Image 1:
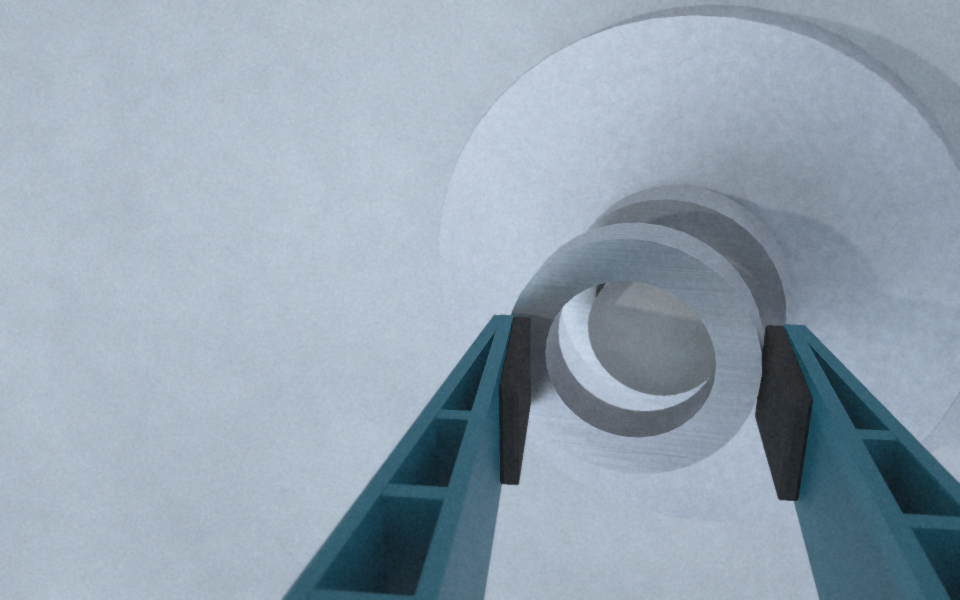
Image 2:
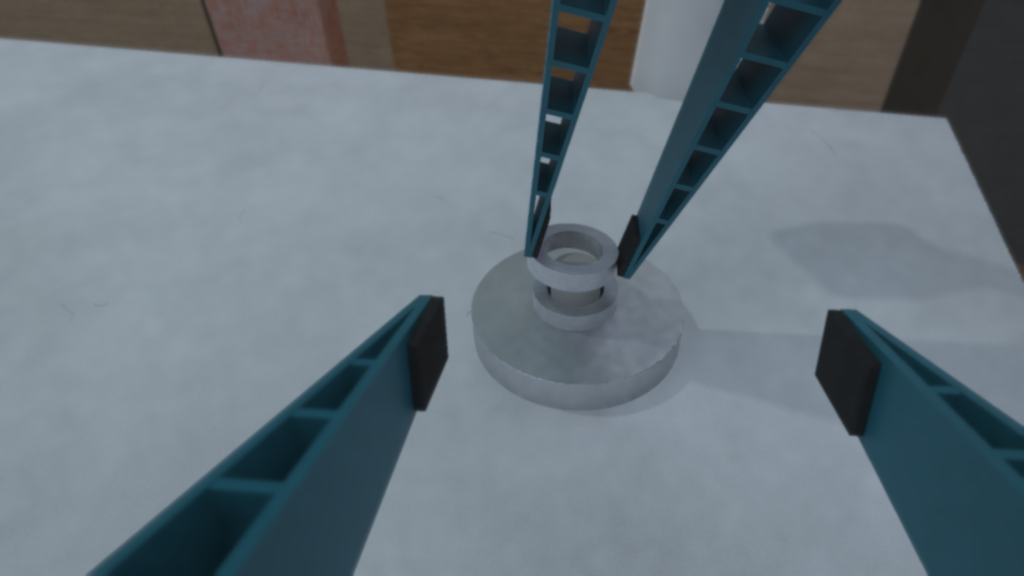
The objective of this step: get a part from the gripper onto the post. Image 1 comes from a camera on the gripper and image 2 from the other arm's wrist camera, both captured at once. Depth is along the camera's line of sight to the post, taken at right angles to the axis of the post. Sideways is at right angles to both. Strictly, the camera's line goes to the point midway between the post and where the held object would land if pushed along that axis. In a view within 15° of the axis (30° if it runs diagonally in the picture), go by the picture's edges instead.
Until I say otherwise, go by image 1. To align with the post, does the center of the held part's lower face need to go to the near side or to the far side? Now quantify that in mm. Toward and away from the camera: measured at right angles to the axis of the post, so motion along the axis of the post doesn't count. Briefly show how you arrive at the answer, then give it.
Image 1: leading end at (637, 338), post at (654, 334)
Image 2: leading end at (571, 264), post at (576, 267)
Let g be the gap along the axis, d the offset away from image 1's camera, and s the offset to the right in image 1
s ≈ -1.7 mm
In image 1 it looks 1.5 mm out along the axis: 0.46 g + 0.89 d + 0.01 s = 1.5
In image 2 it looks 1.1 mm out along the axis: 0.78 g - 0.59 d - 0.22 s = 1.1
Solving: g = 1.6 mm, d = 0.9 mm
=> 0.9 mm to the near side
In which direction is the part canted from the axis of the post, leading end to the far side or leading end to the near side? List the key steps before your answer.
If it were straight, the part would be seen about 28° from end-on
It's seen about 24° from end-on
Its tail end leans 28 - 24 = 4° to the near side, so its leading end points to the far side
=> Far side
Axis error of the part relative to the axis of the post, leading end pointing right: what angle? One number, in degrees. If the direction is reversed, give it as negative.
-3
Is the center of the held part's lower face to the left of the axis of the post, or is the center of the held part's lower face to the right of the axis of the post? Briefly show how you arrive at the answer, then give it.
Leading end at (637, 338), post at (654, 334)
Gap along the axis ≈ 1.6 mm
Pushed straight on, it lands at (639, 333)
Its miss has a component of 13.0 px left
Scale that way ≈ 7.47 px/mm
Offset = 13.0 / 7.47 = 1.7 mm
=> Left
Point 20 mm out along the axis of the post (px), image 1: (617, 403)
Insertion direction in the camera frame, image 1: [0.38, -0.37, 0.85]
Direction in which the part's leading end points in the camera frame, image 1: [0.30, -0.34, 0.89]
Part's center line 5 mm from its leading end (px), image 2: (572, 253)
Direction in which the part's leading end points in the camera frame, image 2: [-0.05, 0.78, 0.62]
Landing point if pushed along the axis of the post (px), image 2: (570, 268)
